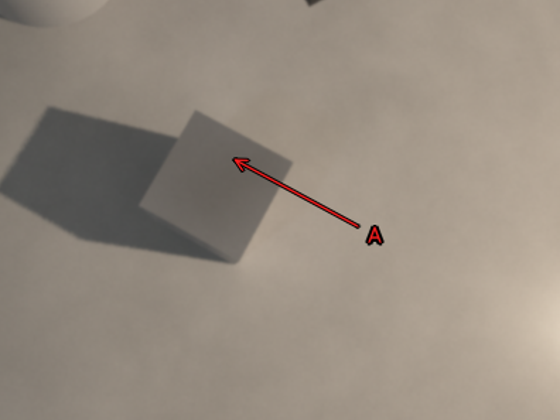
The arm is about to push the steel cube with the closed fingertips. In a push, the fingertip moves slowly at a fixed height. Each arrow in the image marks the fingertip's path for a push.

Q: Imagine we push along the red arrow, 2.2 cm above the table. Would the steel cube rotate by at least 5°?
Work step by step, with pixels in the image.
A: The push goes from [357, 226] to [235, 160].
In the image, it goes mostly left.
The center of mass is at [216, 194].
The push's line passes above the center of mass.
Pushing left, above the center of mass, turns it counterclockwise.
Answer: Yes.
